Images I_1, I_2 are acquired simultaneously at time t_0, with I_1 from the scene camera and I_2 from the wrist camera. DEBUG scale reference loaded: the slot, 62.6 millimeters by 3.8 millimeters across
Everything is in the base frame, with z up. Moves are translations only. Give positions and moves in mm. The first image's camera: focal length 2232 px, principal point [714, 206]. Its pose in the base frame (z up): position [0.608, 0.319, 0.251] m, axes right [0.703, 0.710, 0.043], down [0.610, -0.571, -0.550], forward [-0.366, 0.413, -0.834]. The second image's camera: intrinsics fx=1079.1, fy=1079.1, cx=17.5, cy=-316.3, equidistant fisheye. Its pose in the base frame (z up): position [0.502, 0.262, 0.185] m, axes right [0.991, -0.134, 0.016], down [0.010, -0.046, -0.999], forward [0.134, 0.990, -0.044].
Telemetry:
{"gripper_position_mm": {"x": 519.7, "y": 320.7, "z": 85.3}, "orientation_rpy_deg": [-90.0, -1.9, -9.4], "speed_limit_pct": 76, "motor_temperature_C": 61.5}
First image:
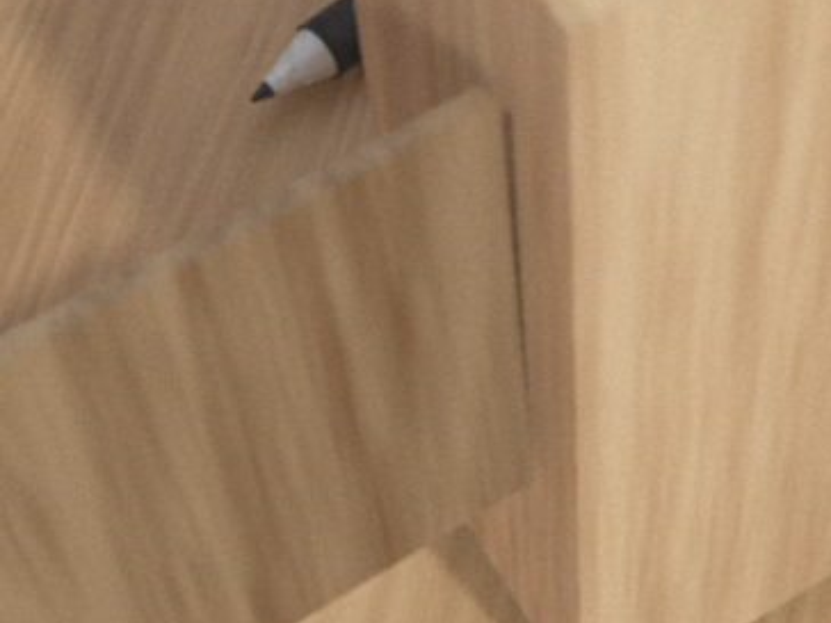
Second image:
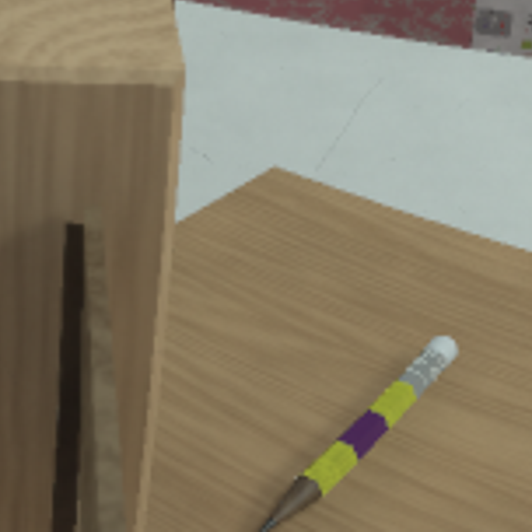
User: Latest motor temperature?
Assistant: 61.5 C
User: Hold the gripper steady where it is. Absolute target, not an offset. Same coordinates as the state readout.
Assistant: {"x": 519.7, "y": 320.7, "z": 85.3}
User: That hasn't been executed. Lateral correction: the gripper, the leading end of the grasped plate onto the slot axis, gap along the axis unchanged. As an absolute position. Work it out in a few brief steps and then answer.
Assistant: Now at {"x": 519.7, "y": 320.7, "z": 85.3}
Move by {"x": -2.5, "y": 0.5, "z": -4.5}
x: 519.7 - 2.5 = 517.2
y: 320.7 + 0.5 = 321.2
z: 85.3 - 4.5 = 80.8
Answer: {"x": 517.2, "y": 321.2, "z": 80.8}
